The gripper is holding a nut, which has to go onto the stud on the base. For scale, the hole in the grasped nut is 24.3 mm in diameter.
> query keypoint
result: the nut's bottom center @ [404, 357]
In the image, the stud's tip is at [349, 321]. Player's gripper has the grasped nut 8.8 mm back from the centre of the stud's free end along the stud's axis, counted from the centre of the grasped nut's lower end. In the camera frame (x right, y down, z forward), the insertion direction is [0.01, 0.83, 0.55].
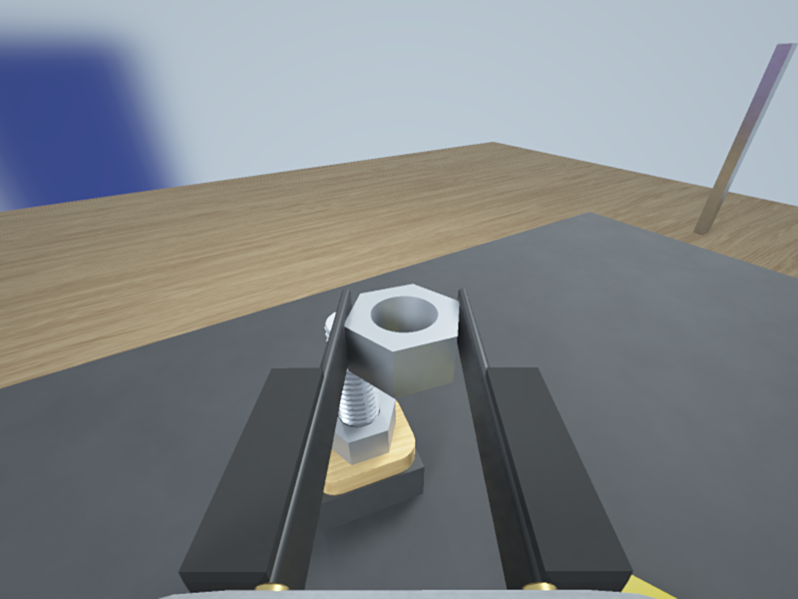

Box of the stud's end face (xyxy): [326, 308, 371, 335]
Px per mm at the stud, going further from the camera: 1.2
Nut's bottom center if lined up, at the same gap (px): [347, 305]
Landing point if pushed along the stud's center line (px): [404, 374]

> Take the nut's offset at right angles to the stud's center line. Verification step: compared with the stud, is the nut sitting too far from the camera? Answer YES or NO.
NO

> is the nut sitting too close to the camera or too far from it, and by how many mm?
too close to the camera, 39.1 mm
